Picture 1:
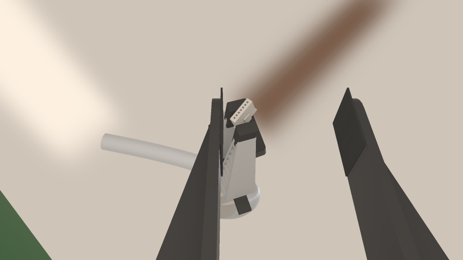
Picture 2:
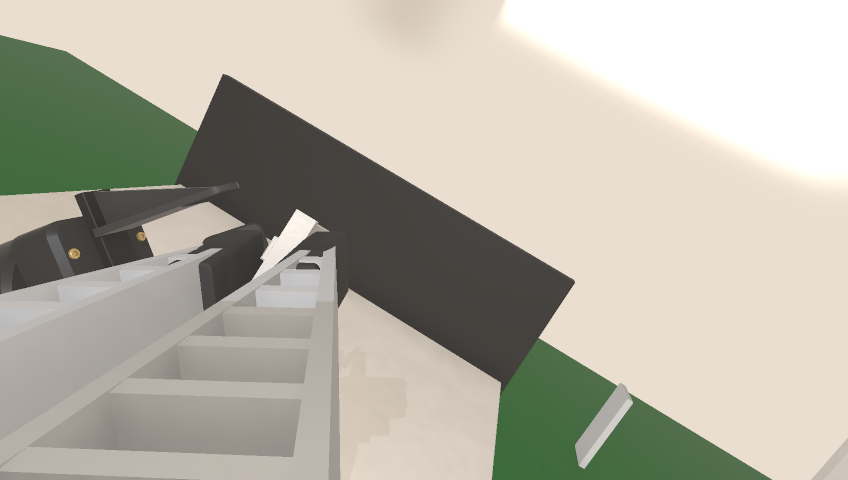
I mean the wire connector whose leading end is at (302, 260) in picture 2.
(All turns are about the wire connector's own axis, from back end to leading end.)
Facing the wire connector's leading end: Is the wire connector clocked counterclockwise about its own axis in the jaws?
yes
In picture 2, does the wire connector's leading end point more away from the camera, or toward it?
away
